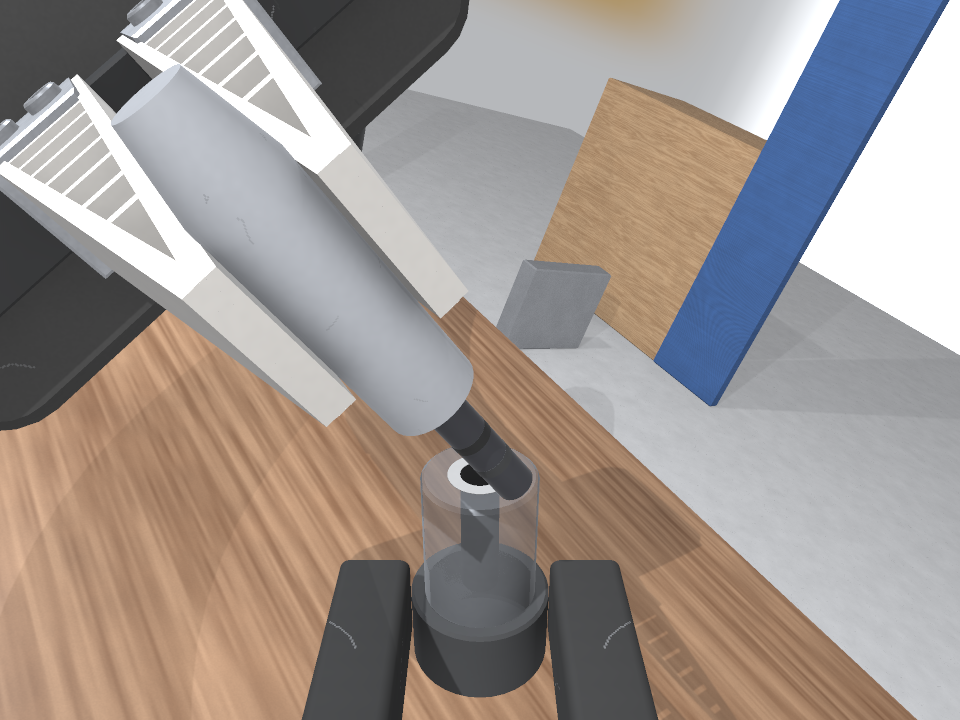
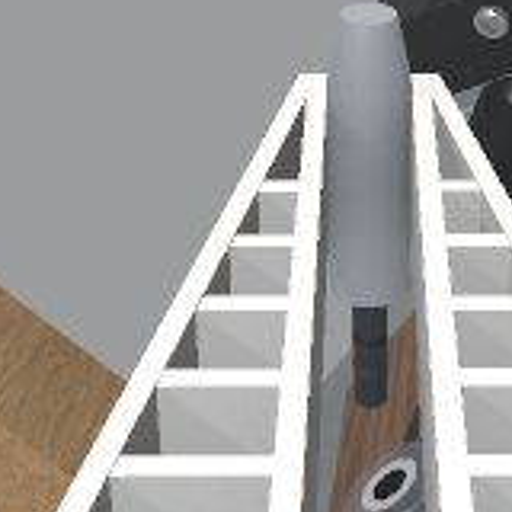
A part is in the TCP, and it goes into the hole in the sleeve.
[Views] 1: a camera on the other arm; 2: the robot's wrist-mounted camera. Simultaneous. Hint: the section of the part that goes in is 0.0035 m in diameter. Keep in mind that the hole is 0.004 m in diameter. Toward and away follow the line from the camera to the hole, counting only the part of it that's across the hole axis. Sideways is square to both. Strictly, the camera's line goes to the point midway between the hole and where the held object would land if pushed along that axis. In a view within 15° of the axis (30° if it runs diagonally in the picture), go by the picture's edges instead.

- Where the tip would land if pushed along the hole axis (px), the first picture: (517, 523)
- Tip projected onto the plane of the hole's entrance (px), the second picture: (394, 430)
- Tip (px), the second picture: (370, 401)
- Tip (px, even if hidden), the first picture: (518, 486)

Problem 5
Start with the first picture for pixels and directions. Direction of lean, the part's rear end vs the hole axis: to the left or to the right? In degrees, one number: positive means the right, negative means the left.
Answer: -31
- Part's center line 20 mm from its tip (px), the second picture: (369, 231)

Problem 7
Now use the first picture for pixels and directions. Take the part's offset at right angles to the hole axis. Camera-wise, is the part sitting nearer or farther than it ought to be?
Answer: nearer

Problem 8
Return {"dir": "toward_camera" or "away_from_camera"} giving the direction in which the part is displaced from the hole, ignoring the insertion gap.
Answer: {"dir": "toward_camera"}
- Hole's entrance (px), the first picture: (480, 474)

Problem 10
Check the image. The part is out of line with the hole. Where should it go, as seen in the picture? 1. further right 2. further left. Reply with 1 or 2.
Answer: 2

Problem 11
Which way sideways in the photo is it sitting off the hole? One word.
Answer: right
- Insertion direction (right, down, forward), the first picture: [0.00, 0.88, 0.47]

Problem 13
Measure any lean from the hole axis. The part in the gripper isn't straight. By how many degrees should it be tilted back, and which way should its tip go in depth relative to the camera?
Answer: 17°, tip toward the camera

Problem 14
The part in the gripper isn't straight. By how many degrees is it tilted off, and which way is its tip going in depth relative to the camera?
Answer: 17°, tip away from the camera
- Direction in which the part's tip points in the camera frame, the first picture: [0.52, 0.61, 0.59]
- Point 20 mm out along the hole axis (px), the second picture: (268, 338)
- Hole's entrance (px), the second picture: (389, 484)
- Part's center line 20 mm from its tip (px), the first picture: (384, 345)

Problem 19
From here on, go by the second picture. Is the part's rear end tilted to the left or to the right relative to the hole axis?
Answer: Right

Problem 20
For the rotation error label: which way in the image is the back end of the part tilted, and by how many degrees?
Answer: Right, 30°

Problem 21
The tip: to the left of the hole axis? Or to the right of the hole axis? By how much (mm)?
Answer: 4 mm right

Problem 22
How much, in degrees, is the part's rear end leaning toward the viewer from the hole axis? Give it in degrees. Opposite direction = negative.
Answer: +18

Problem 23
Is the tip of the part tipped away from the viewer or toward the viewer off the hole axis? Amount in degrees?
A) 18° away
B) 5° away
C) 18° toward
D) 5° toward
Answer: A
